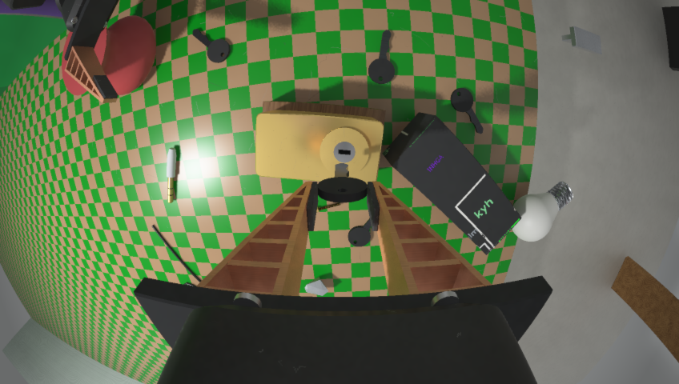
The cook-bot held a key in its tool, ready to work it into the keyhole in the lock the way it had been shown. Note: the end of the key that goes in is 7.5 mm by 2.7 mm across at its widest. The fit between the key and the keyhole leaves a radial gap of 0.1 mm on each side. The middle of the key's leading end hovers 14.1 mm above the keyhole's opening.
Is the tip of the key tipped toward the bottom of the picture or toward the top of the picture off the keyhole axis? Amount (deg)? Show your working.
Tip at [341, 165]
30 mm back along its center line: [342, 183]
If it were straight, that would be at [342, 181]
The difference has a component of 1.7 px toward the bottom of the picture
At about 2.05 px/mm, that's 1.7 / 2.05 = 0.8 mm
Its tail end leans asin(0.8 / 30) = 2° that way, so its tip points toward the top of the picture
Final answer: up, 2°
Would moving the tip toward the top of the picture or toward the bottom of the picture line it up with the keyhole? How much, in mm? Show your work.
Tip at [341, 165], keyhole at [344, 152]
Gap along the axis ≈ 14.1 mm
Pushed straight in, it lands at [341, 159]
Its miss has a component of 7.7 px toward the bottom of the picture
Scale that way ≈ 1.56 px/mm
Offset = 7.7 / 1.56 = 4.9 mm
Final answer: up, 4.9 mm
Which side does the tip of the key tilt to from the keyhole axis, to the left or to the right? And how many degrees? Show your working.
Tip at [341, 165]
30 mm back along its center line: [342, 183]
If it were straight, that would be at [342, 181]
The difference has a component of 0.2 px to the left
At about 2.16 px/mm, that's 0.2 / 2.16 = 0.1 mm
Its tail end leans asin(0.1 / 30) = 0° that way
Final answer: 0°
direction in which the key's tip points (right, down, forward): [0.00, -0.37, 0.93]
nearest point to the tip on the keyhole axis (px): [344, 157]
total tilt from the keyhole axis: 2°
